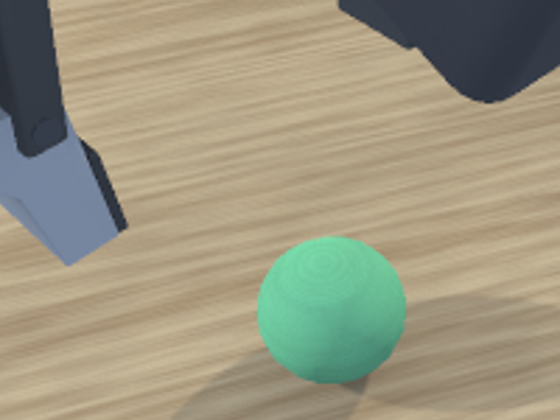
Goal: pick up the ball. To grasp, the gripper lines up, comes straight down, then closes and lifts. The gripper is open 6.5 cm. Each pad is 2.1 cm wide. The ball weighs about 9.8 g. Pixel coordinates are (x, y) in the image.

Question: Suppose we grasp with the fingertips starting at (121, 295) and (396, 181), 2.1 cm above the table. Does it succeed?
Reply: No
